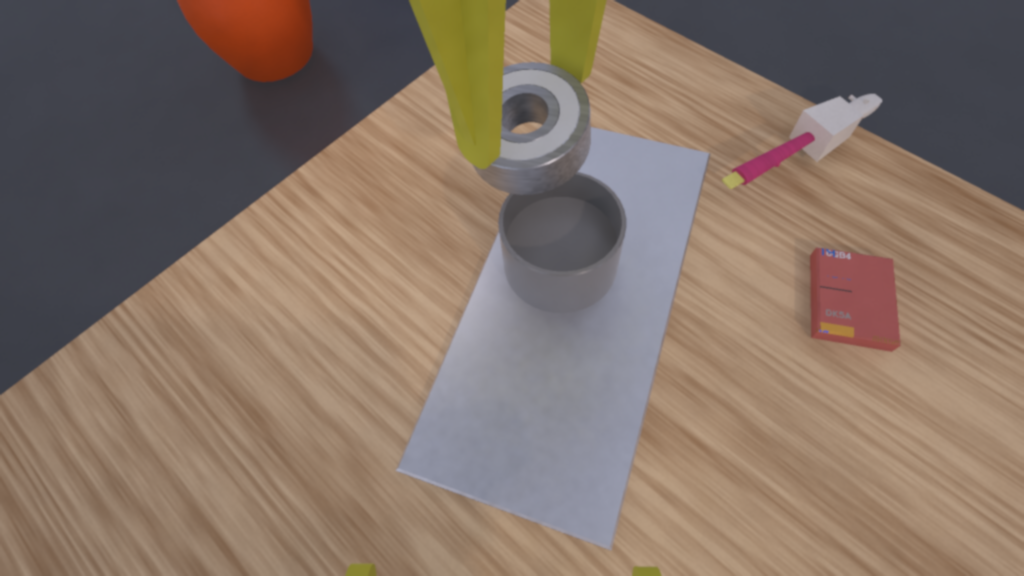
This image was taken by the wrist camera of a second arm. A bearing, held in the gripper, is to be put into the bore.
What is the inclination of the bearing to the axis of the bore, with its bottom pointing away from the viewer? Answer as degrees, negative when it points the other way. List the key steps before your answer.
Bottom at (529, 141)
10 mm back along its center line: (524, 117)
If it were straight, that would be at (528, 114)
The difference has a component of 2.9 px toward the viewer
At about 2.93 px/mm, that's 2.9 / 2.93 = 1.0 mm
Its top leans asin(1.0 / 10) = 6° that way, so its bottom points away from the viewer
Answer: 6
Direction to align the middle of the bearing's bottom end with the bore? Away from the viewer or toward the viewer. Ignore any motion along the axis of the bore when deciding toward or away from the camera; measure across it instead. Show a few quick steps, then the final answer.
Bottom at (529, 141), bore at (561, 219)
Gap along the axis ≈ 17.6 mm
Pushed straight in, it lands at (530, 182)
Its miss has a component of 37.9 px away from the viewer
Scale that way ≈ 2.79 px/mm
Offset = 37.9 / 2.79 = 13.6 mm
Answer: toward
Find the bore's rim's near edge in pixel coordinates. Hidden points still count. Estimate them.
(562, 271)
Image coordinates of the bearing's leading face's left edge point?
(469, 146)
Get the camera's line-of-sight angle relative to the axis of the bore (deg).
34 deg
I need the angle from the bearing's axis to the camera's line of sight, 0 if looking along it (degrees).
37 deg
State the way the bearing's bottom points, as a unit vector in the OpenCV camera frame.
[0.14, 0.37, 0.92]
